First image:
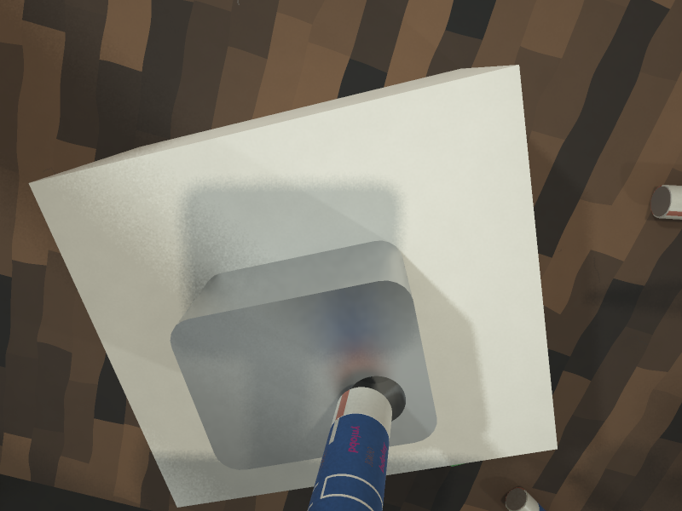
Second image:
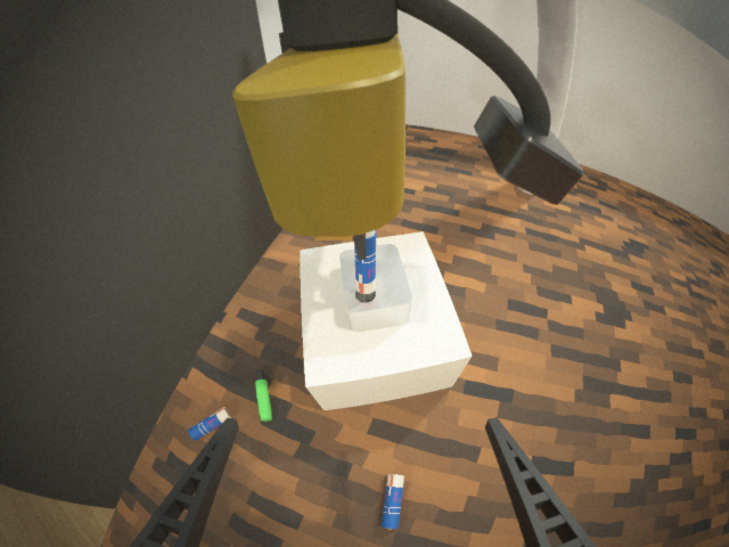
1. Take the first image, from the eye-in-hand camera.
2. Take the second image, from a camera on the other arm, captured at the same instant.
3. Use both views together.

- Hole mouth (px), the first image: (376, 400)
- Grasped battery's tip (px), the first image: (364, 410)
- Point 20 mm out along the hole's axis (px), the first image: (379, 456)
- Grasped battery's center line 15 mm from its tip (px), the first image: (356, 450)
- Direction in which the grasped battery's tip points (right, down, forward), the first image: [0.16, -0.31, 0.94]
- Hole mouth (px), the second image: (365, 294)
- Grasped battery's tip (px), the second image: (365, 287)
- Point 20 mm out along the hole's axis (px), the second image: (364, 277)
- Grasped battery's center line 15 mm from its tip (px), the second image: (365, 272)
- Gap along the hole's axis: 3.9 mm
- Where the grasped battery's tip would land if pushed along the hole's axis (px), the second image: (365, 290)
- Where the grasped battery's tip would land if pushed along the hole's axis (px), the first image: (364, 400)

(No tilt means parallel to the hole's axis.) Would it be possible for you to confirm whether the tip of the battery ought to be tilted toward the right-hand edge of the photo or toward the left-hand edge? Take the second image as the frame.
It ought to be tilted toward the right-hand edge.

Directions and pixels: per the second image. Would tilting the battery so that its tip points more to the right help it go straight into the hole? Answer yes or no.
yes

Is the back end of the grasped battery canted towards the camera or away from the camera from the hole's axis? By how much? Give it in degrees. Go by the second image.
7° away

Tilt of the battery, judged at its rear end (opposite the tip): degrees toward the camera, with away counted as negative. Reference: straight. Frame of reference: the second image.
-7°

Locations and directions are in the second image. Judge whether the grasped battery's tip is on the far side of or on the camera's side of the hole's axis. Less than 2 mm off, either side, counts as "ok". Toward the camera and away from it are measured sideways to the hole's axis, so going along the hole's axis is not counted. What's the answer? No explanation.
Far side

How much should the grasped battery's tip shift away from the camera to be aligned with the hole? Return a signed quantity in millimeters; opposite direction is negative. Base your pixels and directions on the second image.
-3.2

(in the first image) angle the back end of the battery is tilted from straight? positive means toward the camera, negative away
+2°

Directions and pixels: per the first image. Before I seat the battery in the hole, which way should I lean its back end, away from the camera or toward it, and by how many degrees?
Away from the camera, by 2 degrees.
